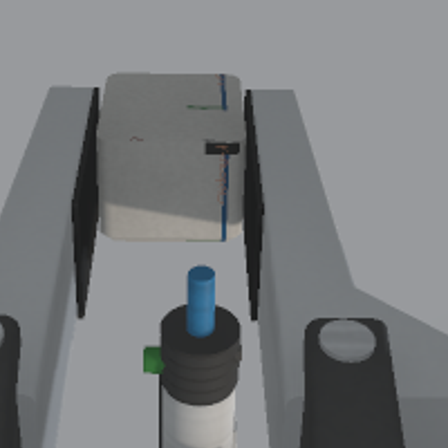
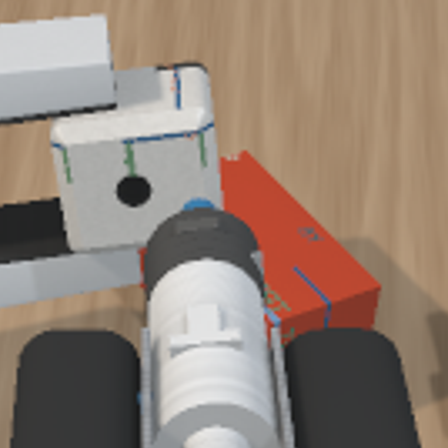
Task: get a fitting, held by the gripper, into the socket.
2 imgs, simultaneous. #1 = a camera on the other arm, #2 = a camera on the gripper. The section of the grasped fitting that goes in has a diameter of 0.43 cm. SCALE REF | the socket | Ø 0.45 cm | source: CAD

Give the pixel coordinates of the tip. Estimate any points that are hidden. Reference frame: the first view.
x=201, y=273

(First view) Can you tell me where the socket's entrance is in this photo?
x=172, y=211

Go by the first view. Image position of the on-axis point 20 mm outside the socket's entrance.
x=171, y=325

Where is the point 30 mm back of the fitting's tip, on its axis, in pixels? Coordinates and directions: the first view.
x=198, y=419

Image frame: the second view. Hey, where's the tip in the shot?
x=198, y=213

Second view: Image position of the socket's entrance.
x=133, y=190

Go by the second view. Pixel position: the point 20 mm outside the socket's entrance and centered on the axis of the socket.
x=134, y=270

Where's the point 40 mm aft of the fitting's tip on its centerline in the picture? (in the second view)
x=212, y=409

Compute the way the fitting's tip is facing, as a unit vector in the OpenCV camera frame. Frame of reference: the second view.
[-0.01, -0.60, 0.80]

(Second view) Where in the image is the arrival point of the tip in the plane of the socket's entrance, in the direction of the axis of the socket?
x=194, y=150

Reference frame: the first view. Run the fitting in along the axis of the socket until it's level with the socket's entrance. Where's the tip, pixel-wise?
x=203, y=181

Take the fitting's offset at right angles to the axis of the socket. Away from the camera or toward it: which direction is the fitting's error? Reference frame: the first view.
Away from the camera.

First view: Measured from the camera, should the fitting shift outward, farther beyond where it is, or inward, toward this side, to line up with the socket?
Inward

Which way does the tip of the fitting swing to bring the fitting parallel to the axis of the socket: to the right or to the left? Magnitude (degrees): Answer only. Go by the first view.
0°

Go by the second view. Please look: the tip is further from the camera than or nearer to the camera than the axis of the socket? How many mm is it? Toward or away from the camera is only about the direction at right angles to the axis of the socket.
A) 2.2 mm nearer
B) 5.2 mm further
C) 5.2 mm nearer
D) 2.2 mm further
C

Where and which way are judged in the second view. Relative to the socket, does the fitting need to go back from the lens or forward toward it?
Back from the lens, 5.2 mm.

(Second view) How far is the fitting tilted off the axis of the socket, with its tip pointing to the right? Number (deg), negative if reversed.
0

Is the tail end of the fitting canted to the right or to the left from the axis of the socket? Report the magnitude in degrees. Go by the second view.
0°
